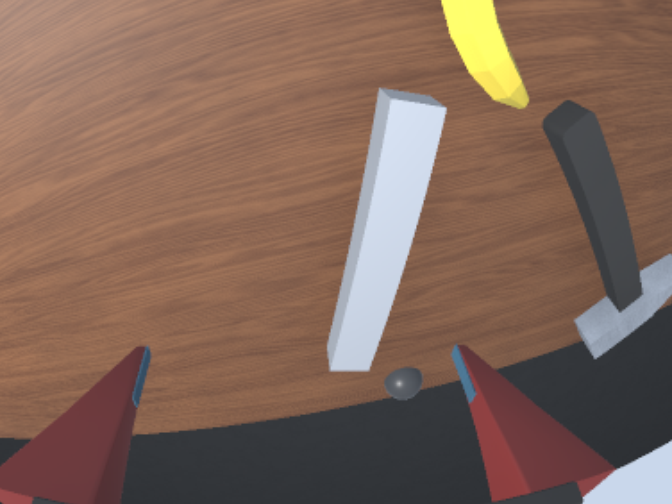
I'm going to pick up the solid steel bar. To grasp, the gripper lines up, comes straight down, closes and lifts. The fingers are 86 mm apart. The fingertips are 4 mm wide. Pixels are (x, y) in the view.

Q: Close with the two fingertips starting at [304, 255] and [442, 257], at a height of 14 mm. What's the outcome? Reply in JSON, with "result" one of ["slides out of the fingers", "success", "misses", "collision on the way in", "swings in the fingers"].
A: {"result": "success"}
